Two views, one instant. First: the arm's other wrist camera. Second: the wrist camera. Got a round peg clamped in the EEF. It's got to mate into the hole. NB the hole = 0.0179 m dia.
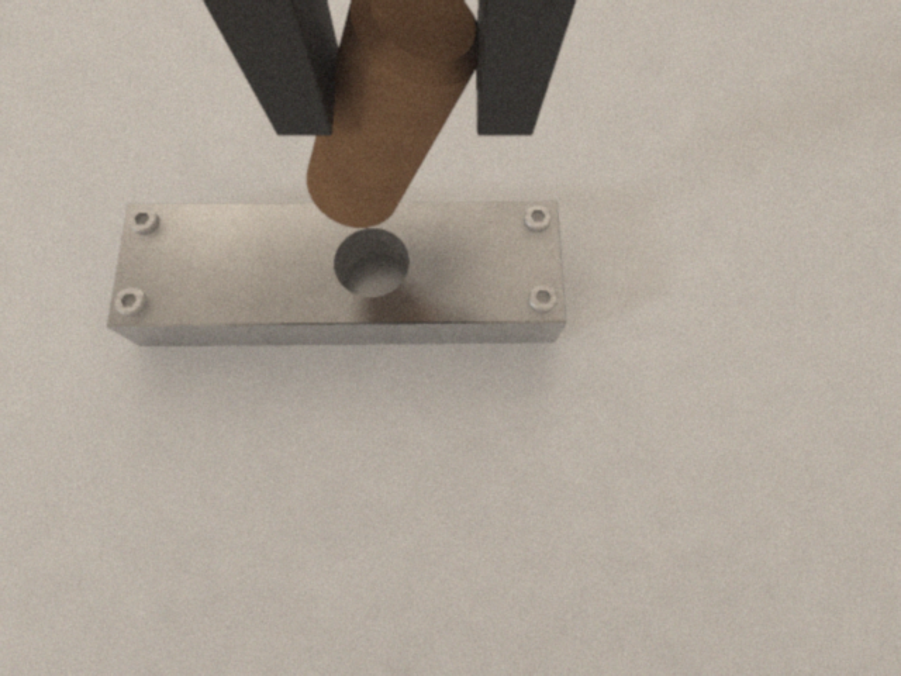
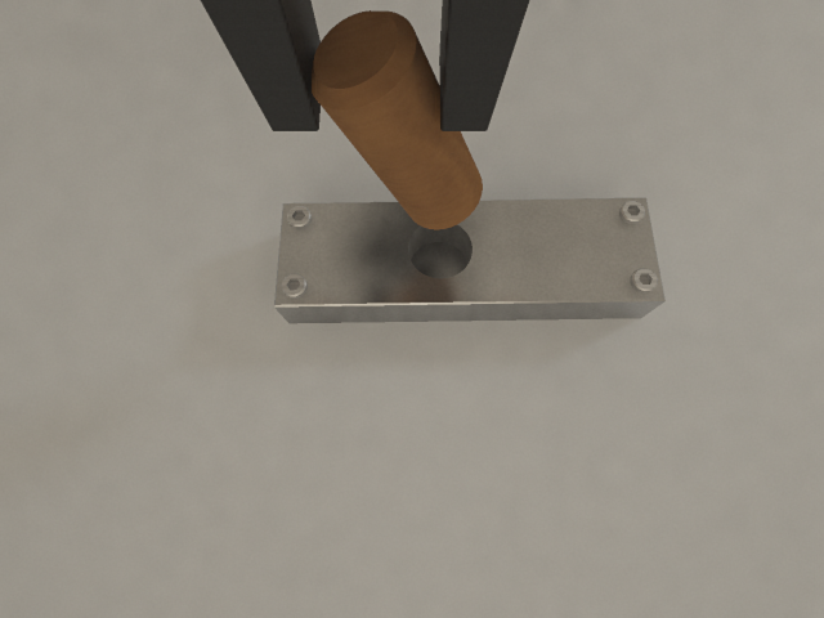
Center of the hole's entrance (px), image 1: (371, 262)
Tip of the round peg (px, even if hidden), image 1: (352, 190)
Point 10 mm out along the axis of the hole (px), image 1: (366, 242)
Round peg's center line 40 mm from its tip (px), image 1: (415, 34)
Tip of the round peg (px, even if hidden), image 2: (445, 197)
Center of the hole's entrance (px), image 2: (440, 248)
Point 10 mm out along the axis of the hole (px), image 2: (441, 232)
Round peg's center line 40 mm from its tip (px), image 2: (365, 66)
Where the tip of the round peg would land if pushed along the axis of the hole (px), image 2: (441, 252)
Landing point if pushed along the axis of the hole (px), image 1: (370, 257)
